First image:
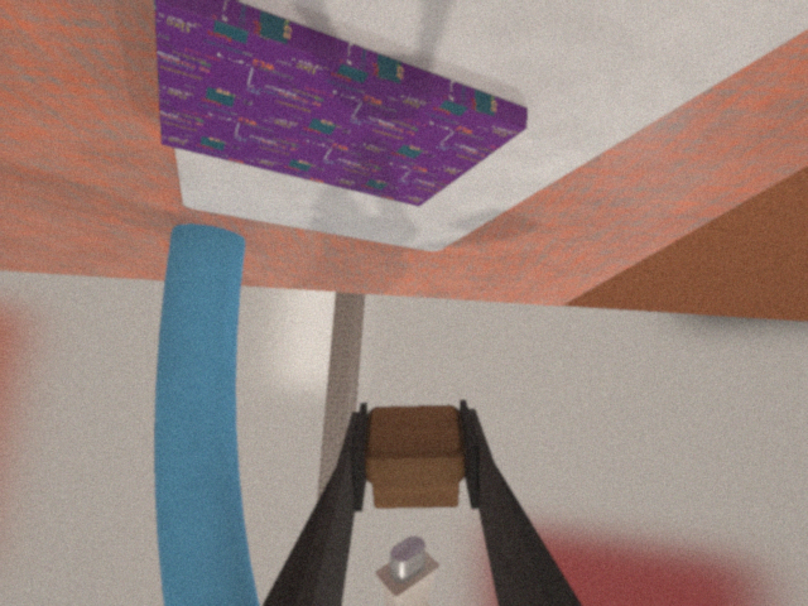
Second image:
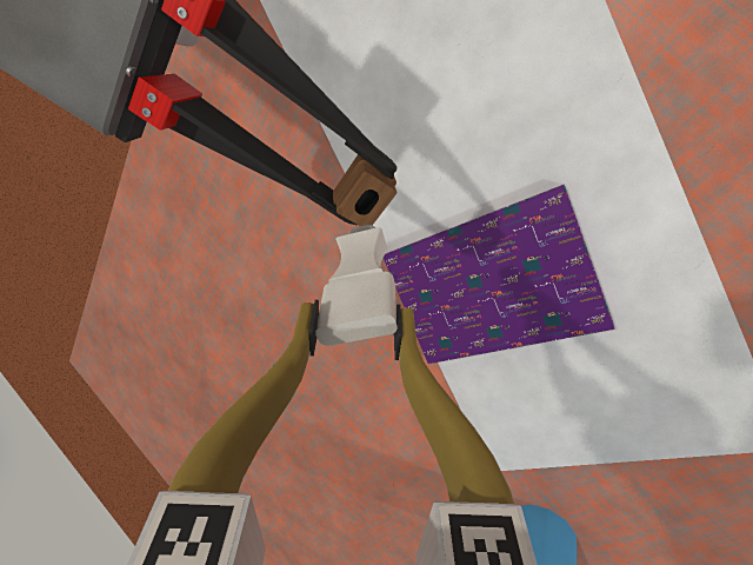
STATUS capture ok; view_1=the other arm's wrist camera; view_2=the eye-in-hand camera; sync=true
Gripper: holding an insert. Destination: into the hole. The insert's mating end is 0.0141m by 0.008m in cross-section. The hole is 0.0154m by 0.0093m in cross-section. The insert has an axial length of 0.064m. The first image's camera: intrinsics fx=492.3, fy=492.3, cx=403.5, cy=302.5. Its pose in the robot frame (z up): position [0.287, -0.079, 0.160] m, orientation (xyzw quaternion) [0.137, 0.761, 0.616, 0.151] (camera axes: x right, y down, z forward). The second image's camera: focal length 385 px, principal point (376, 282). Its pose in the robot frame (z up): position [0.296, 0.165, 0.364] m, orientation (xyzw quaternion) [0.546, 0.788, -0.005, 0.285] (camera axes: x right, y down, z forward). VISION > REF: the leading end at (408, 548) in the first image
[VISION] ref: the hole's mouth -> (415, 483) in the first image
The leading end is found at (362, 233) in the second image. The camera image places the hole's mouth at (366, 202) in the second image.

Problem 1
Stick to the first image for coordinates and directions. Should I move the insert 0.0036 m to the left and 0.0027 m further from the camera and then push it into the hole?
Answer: Not yet. That move goes the wrong way. Tilt the insert's rear end 3° to the right and 6° further from the camera, pivoting on its leading end. Twist it 40° anticlockwise, as seen from its rear end. Shift the insert 0.0036 m to the right and 0.0027 m further from the camera. Then guide it straight in.
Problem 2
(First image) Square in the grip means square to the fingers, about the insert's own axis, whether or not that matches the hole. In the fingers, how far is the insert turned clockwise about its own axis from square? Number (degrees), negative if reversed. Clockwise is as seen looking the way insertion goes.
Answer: -19
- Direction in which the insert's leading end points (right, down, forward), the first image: [0.01, -0.94, -0.34]
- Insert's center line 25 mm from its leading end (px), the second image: (360, 264)
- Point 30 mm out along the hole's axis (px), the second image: (372, 232)
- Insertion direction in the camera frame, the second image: [-0.11, -0.62, 0.78]
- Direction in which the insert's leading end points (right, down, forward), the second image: [0.01, -0.60, 0.80]
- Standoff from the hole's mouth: 0.0282 m
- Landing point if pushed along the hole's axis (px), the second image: (358, 205)
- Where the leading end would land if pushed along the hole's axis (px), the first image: (405, 490)
